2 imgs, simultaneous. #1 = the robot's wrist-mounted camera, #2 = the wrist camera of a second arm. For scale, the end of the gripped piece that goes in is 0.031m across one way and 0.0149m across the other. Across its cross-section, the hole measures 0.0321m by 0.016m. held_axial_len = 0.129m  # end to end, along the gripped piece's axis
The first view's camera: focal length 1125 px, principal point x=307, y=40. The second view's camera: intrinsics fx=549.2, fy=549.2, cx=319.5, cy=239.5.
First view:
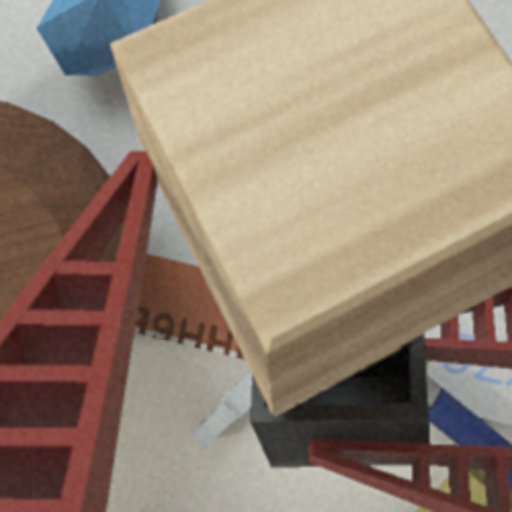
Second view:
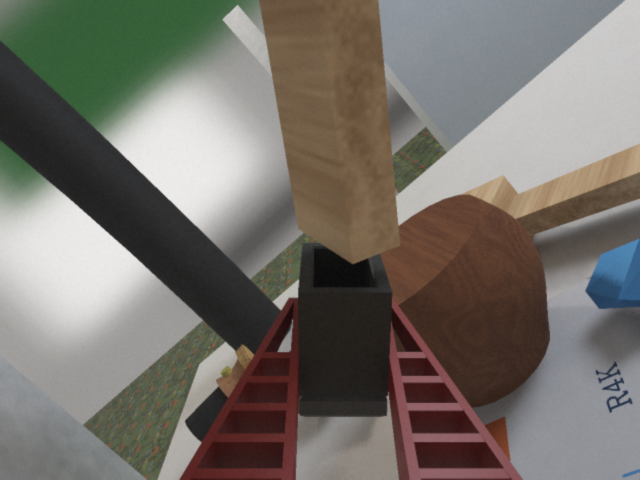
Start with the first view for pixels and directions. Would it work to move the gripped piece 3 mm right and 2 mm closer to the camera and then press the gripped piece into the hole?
No. Tilt the gripped piece's rear end 4.6 degrees left and 9.4 degrees farther from the camera, pivoting on its tip. Twist it 28.4 degrees clockwise, as seen from its rear end. Then make that move, and guide it straight in.
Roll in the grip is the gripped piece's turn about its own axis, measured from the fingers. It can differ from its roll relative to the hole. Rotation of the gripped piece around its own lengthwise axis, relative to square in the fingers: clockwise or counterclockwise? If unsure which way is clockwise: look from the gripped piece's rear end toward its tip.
counterclockwise
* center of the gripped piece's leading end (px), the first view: x=322, y=351
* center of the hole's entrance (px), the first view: x=338, y=368
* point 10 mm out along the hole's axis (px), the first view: x=334, y=351
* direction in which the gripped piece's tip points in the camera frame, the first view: [-0.01, 0.47, 0.88]
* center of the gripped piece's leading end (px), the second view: x=345, y=236
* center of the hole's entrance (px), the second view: x=342, y=264
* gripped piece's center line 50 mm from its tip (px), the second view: x=321, y=52
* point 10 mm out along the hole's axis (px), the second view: x=342, y=230
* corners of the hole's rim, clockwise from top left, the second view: x=314, y=246, x=365, y=246, x=376, y=286, x=312, y=286
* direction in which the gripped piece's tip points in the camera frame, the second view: [0.14, 0.90, 0.41]
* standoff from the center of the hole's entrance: 7 mm
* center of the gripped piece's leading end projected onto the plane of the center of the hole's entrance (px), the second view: x=345, y=261
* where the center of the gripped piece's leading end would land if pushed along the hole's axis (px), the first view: x=325, y=363
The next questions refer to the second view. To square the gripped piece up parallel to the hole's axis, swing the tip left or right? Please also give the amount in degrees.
left, 7.7 degrees
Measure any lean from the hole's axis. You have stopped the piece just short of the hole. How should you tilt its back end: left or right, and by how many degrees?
Right, 7.7°
